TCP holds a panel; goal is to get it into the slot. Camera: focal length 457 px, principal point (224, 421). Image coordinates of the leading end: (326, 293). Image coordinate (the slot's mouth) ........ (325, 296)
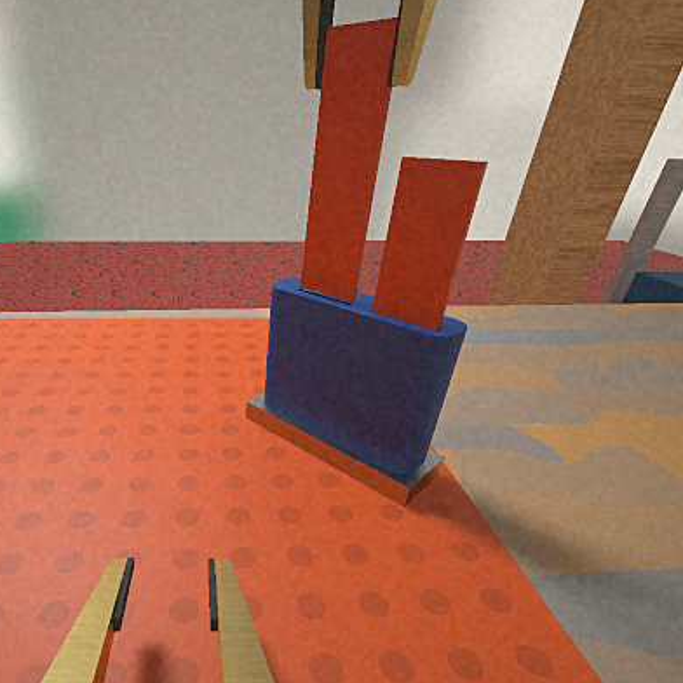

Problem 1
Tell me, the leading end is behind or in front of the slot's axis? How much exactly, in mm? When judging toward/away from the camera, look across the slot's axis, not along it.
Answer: Hard to tell from this view: probably between 7.0 mm in front and 4.0 mm behind. A closer look or another angle would help.

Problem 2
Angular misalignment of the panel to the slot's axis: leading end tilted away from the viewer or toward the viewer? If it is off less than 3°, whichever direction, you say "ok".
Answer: ok

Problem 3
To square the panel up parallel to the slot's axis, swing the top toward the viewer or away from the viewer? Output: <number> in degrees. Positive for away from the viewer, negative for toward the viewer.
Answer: 0

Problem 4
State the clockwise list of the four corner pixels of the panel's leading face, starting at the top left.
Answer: (300, 287), (303, 286), (355, 300), (351, 302)

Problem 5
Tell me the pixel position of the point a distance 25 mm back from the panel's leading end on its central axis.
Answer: (334, 235)

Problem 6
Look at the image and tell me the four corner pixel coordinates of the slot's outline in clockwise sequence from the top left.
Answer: (298, 289), (302, 288), (355, 303), (350, 305)

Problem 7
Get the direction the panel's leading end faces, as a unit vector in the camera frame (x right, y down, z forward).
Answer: [-0.01, 0.84, 0.55]

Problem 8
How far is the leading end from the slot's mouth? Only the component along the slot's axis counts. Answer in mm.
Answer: 1.1 mm

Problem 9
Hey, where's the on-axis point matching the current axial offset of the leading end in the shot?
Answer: (326, 293)

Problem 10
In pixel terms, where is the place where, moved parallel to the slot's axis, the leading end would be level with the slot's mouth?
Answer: (326, 296)
